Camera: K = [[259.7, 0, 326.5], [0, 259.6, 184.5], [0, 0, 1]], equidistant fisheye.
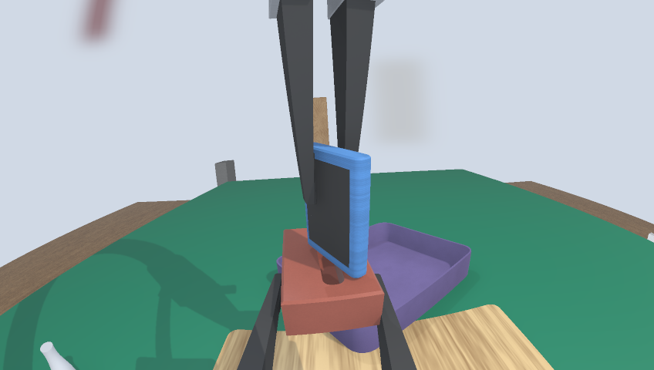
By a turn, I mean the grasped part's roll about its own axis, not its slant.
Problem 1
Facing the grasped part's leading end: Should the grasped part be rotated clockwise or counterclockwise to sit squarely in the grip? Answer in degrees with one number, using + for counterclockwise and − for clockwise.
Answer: +22
